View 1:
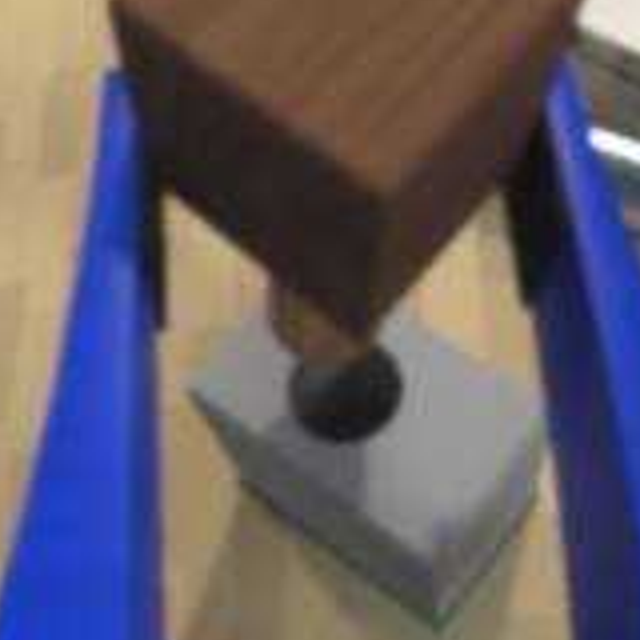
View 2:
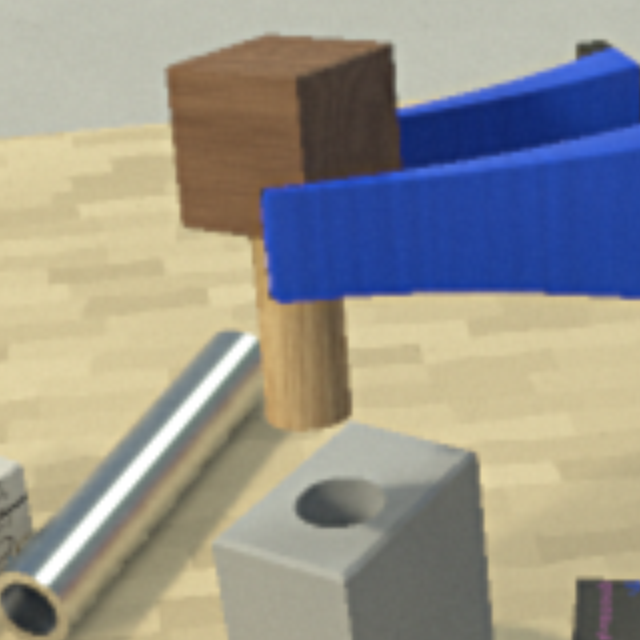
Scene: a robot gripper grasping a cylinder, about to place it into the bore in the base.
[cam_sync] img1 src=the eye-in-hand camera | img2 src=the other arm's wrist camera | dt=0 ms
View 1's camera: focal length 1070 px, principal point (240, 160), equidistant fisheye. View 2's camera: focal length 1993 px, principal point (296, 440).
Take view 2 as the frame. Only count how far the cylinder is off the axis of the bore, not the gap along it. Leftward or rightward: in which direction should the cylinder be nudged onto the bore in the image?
Rightward

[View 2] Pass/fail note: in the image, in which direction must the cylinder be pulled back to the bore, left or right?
Right

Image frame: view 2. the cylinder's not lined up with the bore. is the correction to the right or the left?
to the right

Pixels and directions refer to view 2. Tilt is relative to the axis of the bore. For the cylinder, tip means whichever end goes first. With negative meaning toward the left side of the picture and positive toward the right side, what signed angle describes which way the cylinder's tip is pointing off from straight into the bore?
-3°

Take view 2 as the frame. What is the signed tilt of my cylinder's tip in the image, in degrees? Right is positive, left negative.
-3°

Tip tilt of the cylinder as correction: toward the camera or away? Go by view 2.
As correction, the tip should be tilted 9° away from the camera.

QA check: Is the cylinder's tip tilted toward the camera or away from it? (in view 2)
The tip is tilted 9° toward the camera.
